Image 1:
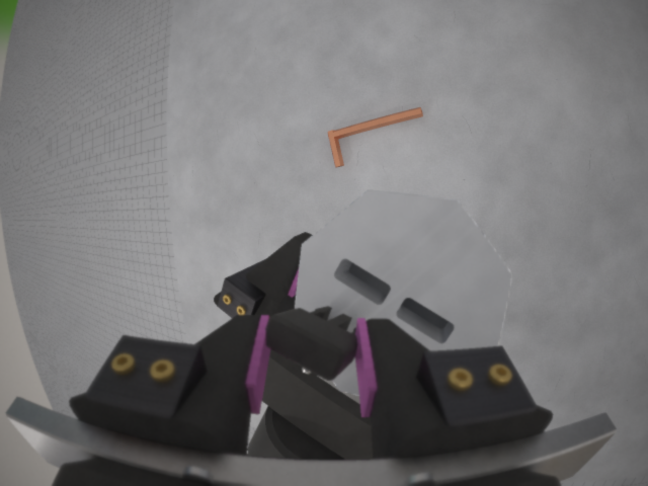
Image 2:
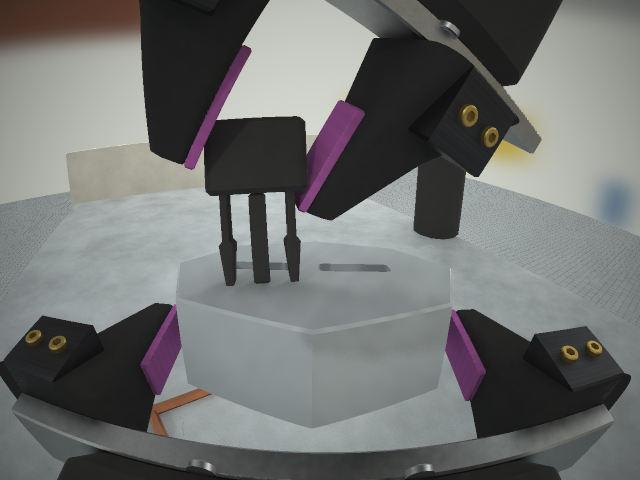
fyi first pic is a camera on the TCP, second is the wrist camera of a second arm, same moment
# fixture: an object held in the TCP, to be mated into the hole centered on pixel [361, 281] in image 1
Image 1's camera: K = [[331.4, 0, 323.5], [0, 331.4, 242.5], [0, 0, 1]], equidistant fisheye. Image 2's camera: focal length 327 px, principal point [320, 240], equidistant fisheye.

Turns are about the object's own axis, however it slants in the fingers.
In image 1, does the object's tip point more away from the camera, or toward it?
away

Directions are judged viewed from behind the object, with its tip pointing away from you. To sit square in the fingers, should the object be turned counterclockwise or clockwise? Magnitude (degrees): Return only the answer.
counterclockwise, 20°

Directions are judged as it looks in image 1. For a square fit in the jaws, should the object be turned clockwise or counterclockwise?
counterclockwise

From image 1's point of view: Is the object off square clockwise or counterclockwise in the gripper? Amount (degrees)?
clockwise, 20°
